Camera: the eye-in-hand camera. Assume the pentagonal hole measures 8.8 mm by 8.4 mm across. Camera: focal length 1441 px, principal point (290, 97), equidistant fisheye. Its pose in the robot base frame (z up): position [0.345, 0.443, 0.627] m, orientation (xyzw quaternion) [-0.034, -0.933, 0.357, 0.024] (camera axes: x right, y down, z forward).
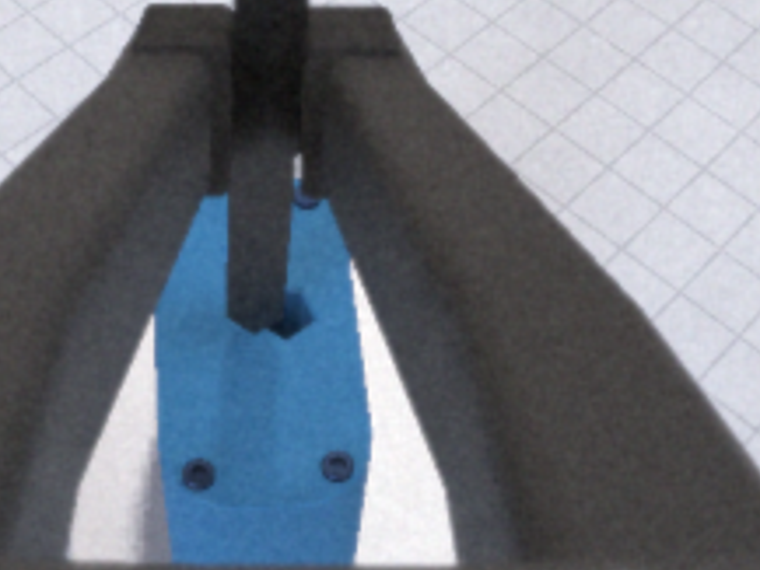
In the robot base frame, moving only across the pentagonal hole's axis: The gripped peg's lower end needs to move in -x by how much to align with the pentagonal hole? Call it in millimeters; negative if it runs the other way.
+4.5

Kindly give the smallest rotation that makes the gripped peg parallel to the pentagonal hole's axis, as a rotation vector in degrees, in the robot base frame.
[0, 2, 0]

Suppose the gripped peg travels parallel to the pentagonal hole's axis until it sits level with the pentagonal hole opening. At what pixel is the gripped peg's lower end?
(254, 330)

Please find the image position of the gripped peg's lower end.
(254, 310)

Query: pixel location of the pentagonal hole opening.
(284, 311)

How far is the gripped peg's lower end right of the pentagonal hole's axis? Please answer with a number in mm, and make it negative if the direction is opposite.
-4.2

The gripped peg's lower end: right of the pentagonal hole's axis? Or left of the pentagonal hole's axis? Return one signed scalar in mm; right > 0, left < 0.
-4.2

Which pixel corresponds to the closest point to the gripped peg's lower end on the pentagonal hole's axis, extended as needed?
(284, 292)

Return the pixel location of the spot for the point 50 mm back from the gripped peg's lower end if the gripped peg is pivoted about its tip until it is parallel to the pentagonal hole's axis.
(255, 70)

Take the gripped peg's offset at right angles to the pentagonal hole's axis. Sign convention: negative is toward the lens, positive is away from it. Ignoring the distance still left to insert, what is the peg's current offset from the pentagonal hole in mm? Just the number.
-3.3

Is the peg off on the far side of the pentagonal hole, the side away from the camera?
No

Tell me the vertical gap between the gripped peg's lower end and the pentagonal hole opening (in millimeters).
5.2 mm

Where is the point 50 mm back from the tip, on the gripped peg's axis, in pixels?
(267, 70)

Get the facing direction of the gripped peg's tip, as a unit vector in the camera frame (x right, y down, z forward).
[-0.05, 0.67, 0.74]

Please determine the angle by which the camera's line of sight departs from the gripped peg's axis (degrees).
33°

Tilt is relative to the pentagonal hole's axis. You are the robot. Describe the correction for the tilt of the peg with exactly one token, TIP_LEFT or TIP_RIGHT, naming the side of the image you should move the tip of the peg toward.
TIP_RIGHT

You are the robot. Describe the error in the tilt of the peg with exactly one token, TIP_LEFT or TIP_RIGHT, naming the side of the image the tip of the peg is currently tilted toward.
TIP_LEFT

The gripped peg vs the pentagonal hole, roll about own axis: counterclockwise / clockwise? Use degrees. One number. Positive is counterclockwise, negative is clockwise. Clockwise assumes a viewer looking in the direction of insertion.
-5

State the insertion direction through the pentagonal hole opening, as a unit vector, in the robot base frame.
[0.00, 0.00, -1.00]
